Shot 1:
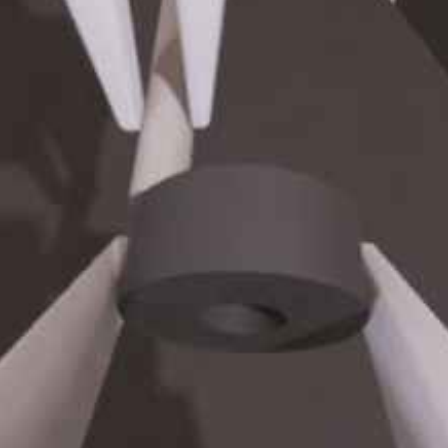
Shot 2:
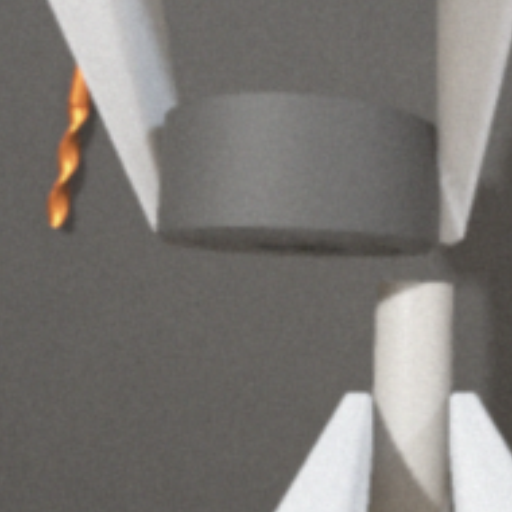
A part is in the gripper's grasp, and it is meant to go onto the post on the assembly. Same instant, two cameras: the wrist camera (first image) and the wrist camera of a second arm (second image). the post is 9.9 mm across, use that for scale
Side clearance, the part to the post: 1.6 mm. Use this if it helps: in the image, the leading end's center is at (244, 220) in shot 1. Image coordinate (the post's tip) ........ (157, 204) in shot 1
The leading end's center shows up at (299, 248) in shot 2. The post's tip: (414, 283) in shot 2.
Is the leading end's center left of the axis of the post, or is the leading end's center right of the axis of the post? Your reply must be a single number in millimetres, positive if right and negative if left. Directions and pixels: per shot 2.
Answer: -15.1
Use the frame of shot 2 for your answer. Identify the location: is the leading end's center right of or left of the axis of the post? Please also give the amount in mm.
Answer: 15.1 mm left
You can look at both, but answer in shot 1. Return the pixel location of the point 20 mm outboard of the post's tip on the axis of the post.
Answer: (141, 326)
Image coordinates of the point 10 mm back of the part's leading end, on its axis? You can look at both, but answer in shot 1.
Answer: (243, 282)
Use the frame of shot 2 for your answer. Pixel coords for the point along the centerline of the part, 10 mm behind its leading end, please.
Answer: (303, 172)
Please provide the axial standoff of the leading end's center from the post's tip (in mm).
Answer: 4.1
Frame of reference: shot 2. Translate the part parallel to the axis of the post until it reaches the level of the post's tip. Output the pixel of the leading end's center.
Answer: (298, 279)
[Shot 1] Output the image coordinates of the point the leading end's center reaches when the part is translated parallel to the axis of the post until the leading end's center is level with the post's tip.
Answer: (245, 197)
